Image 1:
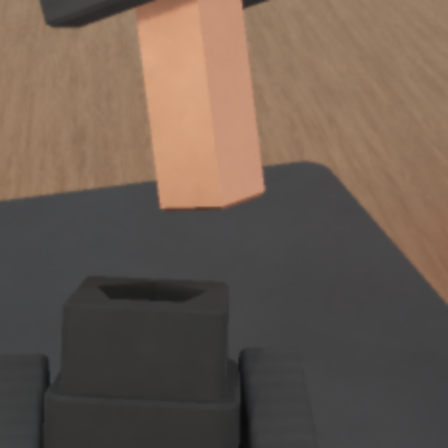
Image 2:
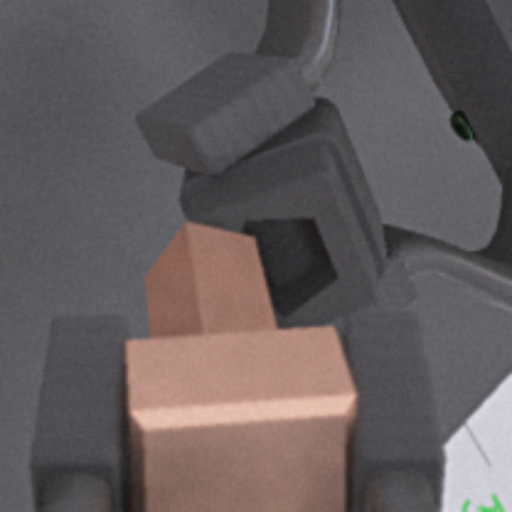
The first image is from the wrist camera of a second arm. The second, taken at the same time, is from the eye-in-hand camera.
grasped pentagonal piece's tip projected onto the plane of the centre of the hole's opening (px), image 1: (207, 284)
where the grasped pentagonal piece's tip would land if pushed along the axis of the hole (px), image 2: (210, 235)
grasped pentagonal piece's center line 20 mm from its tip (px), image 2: (224, 380)

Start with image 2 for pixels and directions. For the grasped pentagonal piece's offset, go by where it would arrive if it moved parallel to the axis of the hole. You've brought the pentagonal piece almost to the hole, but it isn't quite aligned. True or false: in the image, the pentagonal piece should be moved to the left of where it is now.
False

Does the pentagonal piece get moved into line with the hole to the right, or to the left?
right
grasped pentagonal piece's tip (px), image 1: (209, 200)
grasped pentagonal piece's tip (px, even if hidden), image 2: (205, 270)
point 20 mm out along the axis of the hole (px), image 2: (279, 347)

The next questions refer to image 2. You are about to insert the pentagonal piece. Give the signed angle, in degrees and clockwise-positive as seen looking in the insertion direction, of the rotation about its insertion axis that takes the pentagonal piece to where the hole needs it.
-21°

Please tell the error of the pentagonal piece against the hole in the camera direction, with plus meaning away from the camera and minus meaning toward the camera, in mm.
-2.4 mm

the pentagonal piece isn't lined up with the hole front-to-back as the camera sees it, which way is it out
forward, toward the camera
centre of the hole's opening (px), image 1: (150, 291)

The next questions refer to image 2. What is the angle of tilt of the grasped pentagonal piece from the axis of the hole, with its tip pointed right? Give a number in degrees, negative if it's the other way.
-9

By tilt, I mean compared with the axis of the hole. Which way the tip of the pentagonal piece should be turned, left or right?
It should be turned to the right.
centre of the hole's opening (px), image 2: (282, 263)

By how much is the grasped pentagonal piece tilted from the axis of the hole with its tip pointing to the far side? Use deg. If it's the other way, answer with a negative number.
-5

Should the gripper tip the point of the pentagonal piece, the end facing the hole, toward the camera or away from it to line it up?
Away from it
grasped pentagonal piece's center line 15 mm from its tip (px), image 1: (193, 70)
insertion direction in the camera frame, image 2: [0.04, -0.16, 0.99]
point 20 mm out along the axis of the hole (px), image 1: (156, 106)
